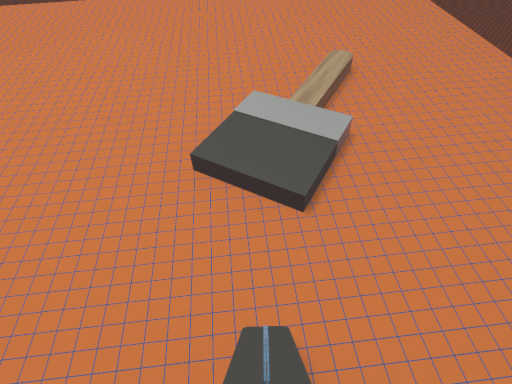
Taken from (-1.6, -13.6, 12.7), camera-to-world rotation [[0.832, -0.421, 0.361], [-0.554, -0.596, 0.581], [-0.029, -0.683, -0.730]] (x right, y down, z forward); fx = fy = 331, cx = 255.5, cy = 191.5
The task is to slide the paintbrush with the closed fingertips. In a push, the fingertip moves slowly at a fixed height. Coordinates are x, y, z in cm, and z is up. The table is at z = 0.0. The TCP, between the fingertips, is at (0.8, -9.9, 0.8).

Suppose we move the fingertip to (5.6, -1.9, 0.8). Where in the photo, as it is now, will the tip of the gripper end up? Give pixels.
(253, 157)

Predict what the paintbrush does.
It slides, and turns clockwise by about 5° (seen from above).

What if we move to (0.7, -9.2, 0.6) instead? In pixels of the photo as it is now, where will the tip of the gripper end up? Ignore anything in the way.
(251, 319)
